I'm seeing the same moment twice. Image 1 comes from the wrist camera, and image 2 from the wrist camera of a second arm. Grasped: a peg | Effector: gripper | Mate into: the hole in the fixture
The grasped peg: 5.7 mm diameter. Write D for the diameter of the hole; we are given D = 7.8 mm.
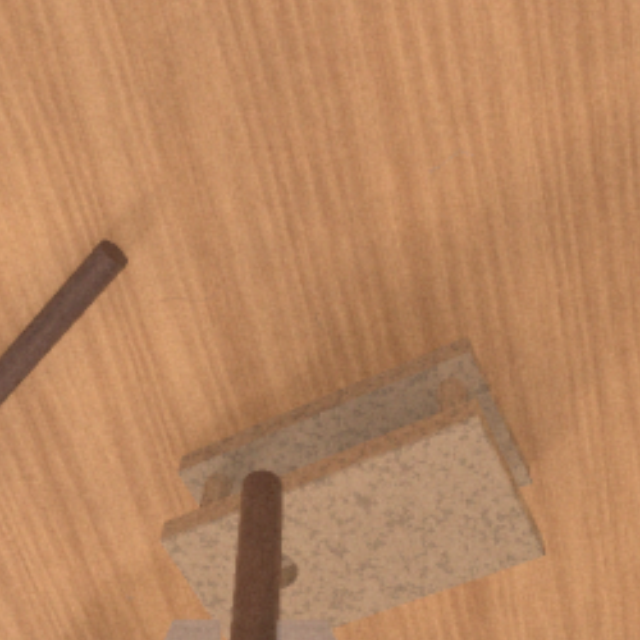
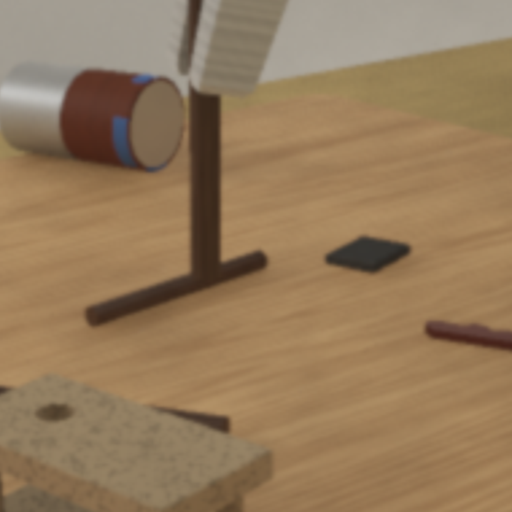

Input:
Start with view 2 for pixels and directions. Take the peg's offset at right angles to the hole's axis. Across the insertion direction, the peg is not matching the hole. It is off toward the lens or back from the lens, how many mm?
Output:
Back from the lens, 9 mm.

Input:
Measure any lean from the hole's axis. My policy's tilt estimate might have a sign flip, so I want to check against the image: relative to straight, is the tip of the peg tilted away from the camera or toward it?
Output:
The tip is tilted away from the camera.

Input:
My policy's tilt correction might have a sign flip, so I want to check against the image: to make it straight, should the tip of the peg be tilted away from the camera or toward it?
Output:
The tip should be tilted toward the camera.

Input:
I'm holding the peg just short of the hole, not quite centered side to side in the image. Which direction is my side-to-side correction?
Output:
Leftward.

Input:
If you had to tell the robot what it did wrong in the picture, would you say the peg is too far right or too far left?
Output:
I'd say it's too far right.
